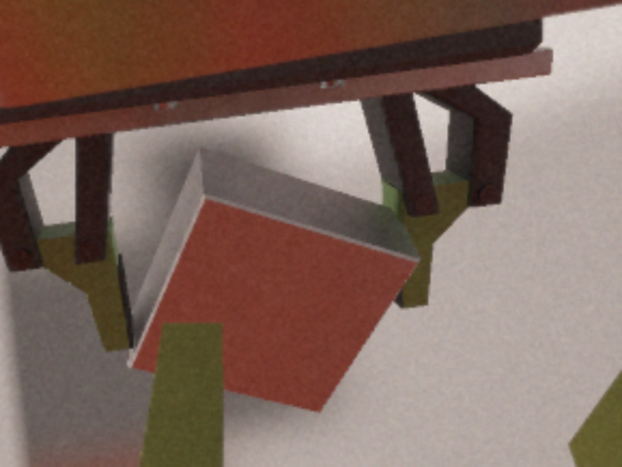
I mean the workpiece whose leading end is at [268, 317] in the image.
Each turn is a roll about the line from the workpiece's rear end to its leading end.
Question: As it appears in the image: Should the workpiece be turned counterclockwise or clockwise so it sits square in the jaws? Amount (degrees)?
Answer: counterclockwise, 26.0°
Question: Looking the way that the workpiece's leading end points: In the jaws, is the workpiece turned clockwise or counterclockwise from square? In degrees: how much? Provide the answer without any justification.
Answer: counterclockwise, 26.0°
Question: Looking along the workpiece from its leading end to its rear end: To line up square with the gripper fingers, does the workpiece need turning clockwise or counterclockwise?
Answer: counterclockwise
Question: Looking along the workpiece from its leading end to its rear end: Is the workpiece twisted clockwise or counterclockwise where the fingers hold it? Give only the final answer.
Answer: clockwise
